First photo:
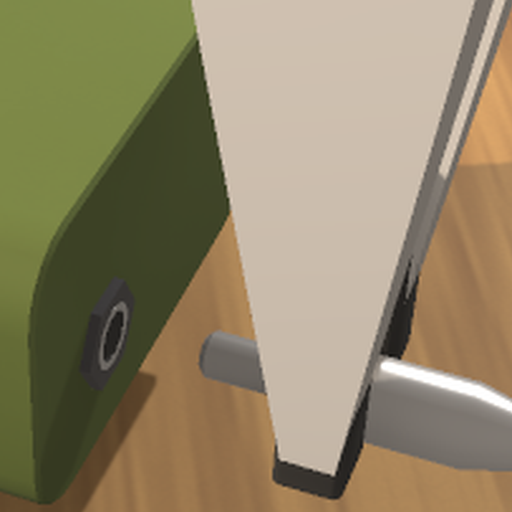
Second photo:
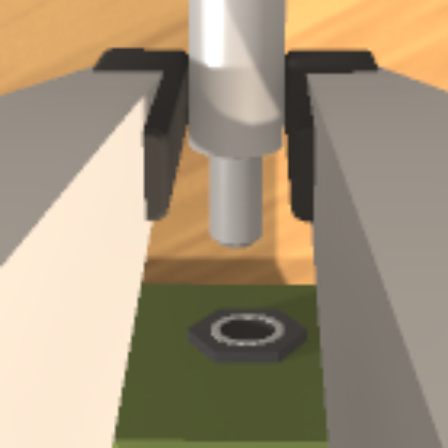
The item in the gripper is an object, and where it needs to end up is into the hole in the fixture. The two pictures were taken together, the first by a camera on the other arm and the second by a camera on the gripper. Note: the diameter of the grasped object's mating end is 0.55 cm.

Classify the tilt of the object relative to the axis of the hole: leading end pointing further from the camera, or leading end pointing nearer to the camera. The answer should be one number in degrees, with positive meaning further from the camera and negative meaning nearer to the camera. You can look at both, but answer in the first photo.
1.5

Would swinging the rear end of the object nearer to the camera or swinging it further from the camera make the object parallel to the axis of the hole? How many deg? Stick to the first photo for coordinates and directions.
Further, 1.5 degrees

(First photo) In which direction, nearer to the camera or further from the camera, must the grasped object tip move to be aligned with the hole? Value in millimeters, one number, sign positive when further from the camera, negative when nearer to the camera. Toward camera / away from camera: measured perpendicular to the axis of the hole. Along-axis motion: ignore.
0
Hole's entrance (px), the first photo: (113, 336)
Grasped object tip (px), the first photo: (204, 352)
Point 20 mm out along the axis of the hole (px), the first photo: (279, 384)
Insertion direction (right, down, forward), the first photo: [-0.94, -0.28, 0.19]
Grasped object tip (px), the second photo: (236, 241)
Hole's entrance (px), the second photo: (247, 329)
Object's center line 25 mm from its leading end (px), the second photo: (237, 11)
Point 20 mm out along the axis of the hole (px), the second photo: (246, 156)
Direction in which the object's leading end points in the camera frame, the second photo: [-0.01, 0.98, 0.20]
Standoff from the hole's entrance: 11 mm
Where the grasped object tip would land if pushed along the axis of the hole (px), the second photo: (236, 331)
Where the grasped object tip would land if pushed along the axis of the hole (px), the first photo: (117, 326)

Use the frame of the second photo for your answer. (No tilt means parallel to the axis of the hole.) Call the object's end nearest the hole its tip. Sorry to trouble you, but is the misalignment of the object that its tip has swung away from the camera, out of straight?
Yes

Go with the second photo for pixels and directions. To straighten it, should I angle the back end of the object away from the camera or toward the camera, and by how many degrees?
Away from the camera, 1.5 degrees
